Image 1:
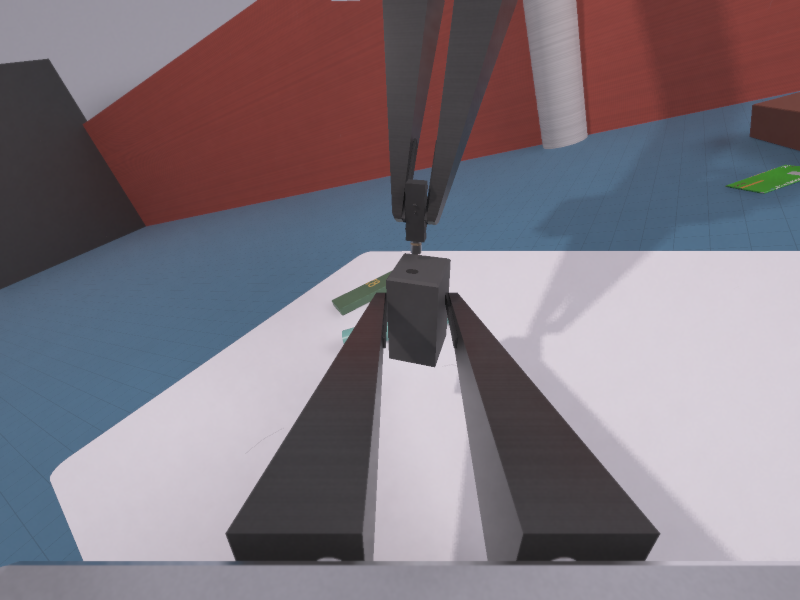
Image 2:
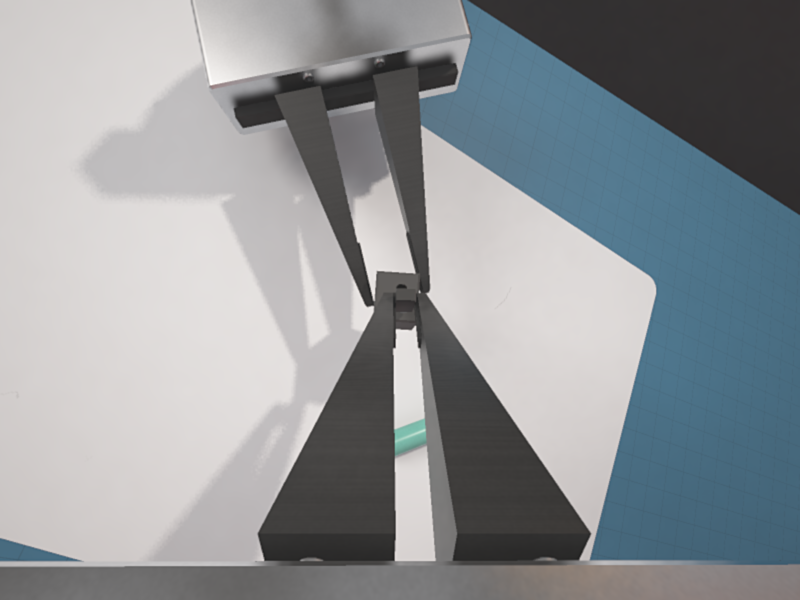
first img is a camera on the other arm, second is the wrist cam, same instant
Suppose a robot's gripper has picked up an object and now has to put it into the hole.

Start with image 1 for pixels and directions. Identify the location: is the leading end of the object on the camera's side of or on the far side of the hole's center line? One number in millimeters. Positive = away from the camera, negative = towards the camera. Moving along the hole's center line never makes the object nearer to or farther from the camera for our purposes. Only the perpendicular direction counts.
10

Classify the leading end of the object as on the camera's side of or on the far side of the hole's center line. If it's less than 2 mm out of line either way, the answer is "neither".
Far side

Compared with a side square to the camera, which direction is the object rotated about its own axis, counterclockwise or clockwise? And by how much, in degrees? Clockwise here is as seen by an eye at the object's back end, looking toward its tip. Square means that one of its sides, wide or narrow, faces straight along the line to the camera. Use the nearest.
Unclear from this view: probably between 49° clockwise and 7° clockwise. A closer look or another angle would help.

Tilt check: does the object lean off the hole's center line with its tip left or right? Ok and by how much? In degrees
0°

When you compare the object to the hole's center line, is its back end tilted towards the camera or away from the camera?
Towards

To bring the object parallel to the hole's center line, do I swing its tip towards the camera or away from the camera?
Towards
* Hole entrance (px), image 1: (412, 271)
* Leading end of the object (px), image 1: (415, 252)
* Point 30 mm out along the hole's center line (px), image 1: (412, 193)
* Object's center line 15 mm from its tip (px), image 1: (416, 217)
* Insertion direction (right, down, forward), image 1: [0.02, 0.84, 0.54]
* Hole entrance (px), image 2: (401, 288)
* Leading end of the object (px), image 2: (403, 309)
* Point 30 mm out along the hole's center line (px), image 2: (404, 272)
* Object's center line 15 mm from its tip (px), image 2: (404, 302)
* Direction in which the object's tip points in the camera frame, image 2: [-0.03, 0.22, 0.98]
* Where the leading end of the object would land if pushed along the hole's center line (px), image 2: (403, 310)
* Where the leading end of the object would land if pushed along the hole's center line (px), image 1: (415, 259)
